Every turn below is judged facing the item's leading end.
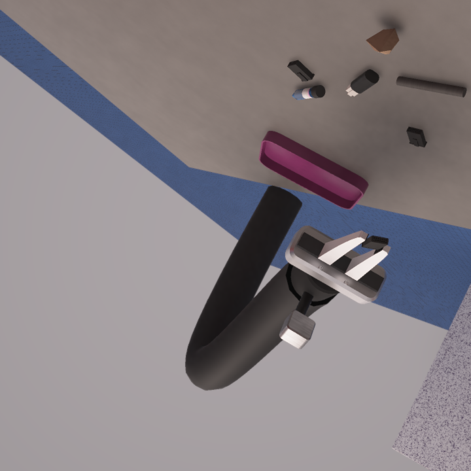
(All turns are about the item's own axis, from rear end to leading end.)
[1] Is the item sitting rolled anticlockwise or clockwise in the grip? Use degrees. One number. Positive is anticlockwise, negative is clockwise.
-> 19.7
